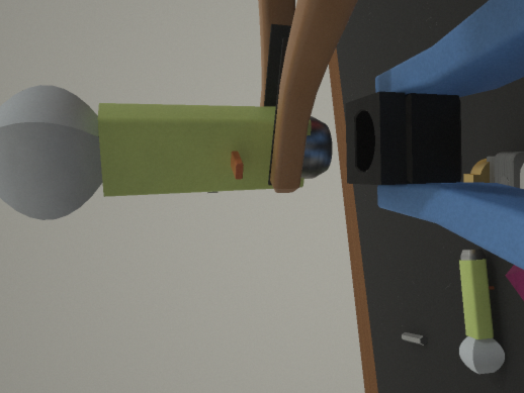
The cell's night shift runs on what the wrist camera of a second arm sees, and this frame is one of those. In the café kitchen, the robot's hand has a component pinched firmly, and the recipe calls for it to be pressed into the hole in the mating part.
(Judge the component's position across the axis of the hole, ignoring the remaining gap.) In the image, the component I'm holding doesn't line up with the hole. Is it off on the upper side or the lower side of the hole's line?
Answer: lower
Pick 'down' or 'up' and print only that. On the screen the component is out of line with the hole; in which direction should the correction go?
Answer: up
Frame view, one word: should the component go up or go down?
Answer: up
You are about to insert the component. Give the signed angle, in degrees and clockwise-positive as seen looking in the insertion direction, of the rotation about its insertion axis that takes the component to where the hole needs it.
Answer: -29°
